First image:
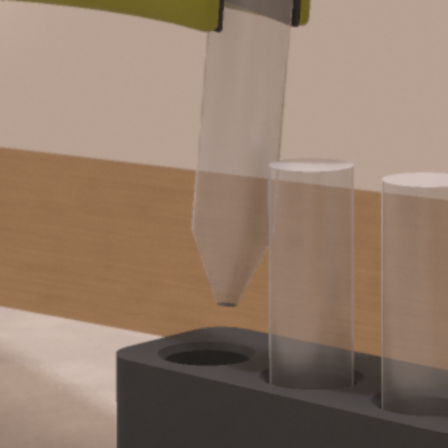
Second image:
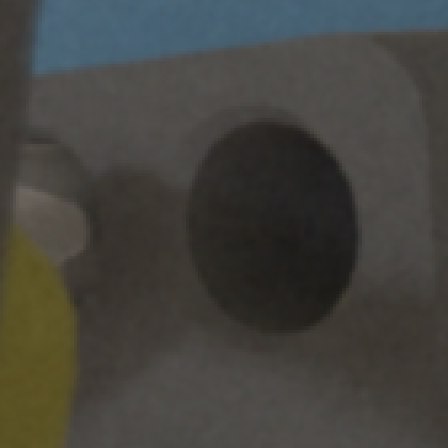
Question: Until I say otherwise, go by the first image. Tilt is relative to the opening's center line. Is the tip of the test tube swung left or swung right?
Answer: It's swung left.

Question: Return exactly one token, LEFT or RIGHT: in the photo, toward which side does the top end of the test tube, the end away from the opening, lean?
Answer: RIGHT

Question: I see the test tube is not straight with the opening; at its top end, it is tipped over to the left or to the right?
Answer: It is tipped to the right.

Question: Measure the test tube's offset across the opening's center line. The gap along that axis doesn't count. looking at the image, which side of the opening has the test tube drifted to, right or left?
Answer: right

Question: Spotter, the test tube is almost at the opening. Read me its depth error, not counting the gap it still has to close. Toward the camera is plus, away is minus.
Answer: +5.5 mm
